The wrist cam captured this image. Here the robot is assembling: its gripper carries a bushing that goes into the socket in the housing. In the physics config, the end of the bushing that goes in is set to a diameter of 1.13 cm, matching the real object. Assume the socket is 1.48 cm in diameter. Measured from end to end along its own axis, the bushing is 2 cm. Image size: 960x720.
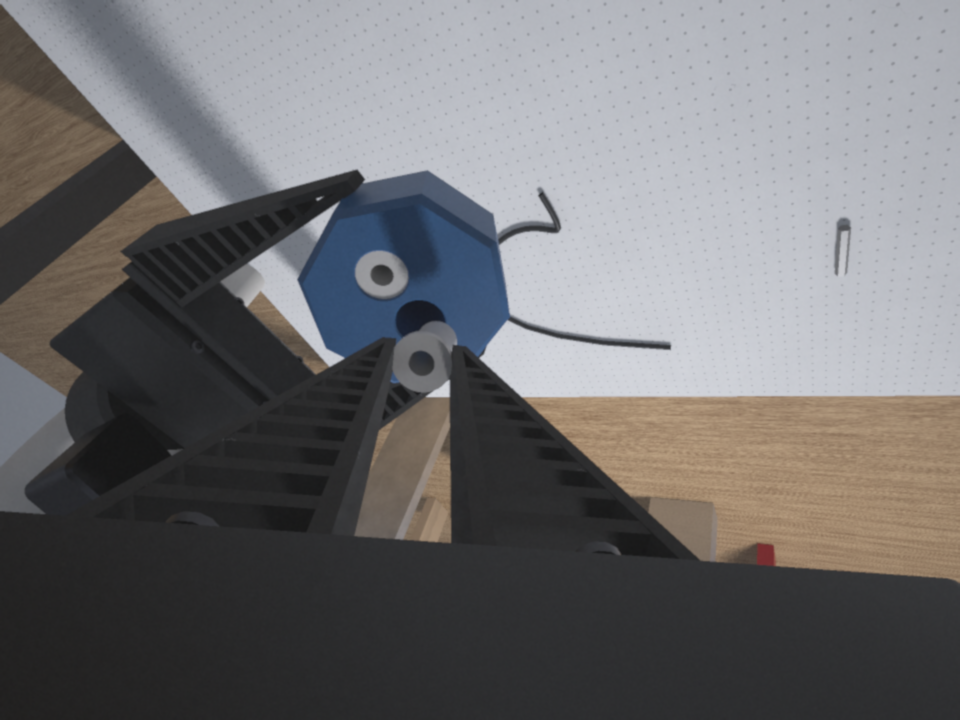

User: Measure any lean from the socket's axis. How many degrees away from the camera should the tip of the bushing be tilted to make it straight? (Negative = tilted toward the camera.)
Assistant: -15°

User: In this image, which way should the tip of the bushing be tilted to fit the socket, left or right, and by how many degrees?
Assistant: Left, 10 degrees

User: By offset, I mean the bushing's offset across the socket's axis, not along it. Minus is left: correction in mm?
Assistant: -5.4 mm

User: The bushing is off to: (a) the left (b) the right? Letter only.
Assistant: b

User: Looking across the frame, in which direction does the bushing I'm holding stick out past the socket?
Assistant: To the right.
